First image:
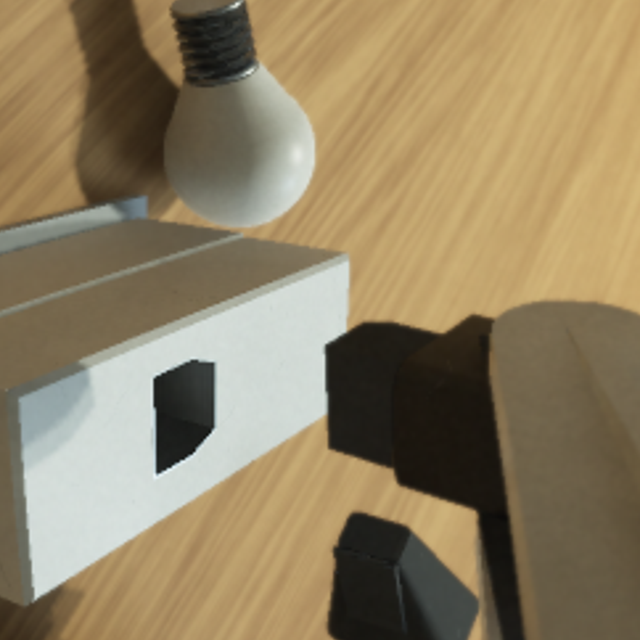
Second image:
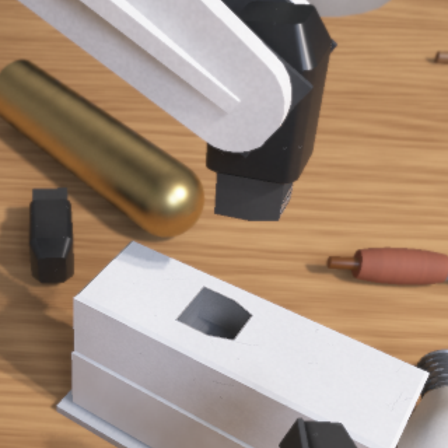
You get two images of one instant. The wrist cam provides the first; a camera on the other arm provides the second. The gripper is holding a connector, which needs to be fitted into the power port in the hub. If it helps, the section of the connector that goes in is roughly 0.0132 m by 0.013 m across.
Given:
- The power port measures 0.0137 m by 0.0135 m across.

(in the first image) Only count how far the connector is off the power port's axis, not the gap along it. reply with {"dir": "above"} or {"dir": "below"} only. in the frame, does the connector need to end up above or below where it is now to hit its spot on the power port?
{"dir": "below"}

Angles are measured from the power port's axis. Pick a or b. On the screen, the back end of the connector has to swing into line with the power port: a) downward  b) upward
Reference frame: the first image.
b

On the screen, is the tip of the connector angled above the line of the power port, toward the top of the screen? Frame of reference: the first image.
Yes

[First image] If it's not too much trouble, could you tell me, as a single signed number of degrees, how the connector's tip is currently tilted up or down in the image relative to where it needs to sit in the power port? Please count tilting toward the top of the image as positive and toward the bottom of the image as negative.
+3°

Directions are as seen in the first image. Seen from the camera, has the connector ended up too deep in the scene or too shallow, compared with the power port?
Too shallow

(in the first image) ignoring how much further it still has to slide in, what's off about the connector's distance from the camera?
it's too close

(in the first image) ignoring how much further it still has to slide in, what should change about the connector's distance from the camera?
make it farther

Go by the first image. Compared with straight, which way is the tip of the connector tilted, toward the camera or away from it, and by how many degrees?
Away from the camera, 6°

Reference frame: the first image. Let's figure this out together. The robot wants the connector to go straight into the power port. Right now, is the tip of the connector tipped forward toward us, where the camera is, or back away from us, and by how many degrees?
Back away from us, 6 degrees.

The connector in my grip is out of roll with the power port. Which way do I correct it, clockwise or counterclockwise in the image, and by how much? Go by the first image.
Clockwise, by 7°.
